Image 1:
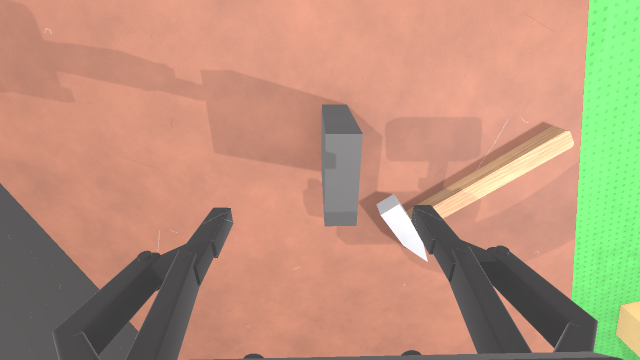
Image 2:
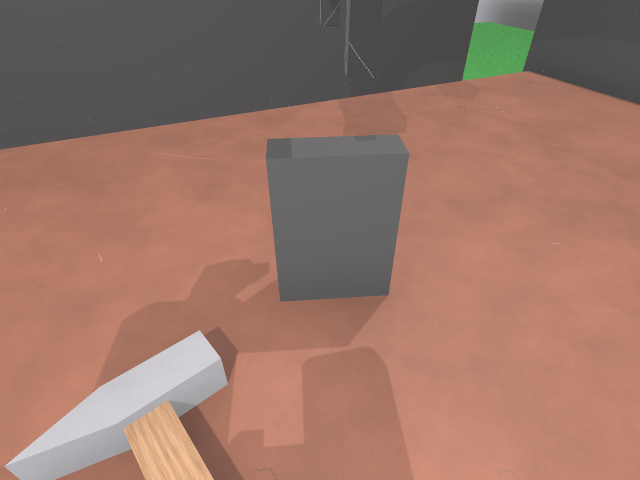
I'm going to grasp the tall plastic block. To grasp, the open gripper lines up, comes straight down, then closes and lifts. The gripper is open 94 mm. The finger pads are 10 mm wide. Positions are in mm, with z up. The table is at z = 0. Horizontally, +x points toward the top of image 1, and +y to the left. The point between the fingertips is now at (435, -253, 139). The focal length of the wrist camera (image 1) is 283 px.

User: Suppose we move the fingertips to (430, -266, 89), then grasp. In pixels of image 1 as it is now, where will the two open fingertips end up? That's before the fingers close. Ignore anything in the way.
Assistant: (271, 181) and (407, 179)

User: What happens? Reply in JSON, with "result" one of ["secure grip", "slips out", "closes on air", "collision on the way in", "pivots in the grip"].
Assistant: {"result": "secure grip"}

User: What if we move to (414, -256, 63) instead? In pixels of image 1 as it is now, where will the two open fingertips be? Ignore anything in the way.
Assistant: (264, 185) and (382, 183)

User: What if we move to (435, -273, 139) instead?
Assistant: (270, 215) and (449, 212)

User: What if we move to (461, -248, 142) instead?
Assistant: (213, 171) and (412, 168)

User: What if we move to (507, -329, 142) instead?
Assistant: (396, 66) and (623, 65)
